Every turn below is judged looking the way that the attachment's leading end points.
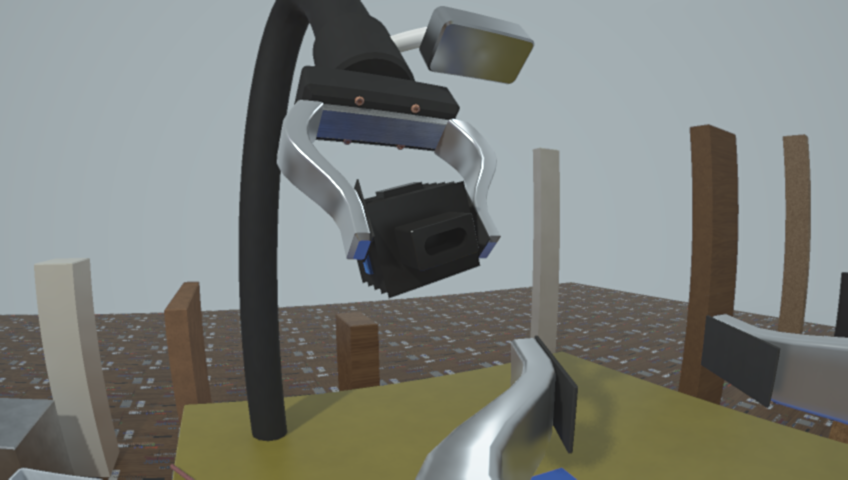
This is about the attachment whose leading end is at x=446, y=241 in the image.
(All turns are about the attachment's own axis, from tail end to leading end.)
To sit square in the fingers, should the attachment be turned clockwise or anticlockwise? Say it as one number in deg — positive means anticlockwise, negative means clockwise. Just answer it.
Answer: 16.6

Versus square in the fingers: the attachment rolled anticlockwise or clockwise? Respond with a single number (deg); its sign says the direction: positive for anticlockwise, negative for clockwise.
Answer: -16.6
